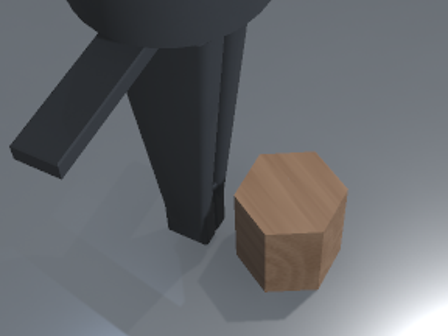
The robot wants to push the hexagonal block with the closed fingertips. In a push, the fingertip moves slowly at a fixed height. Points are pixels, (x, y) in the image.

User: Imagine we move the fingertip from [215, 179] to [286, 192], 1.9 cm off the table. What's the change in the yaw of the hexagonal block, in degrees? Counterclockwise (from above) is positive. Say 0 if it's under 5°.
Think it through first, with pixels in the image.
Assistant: In the image, it goes mostly right.
The center of mass is at [289, 223].
The push's line passes above the center of mass.
Pushing right, above the center of mass, turns it clockwise.
Answer: -21
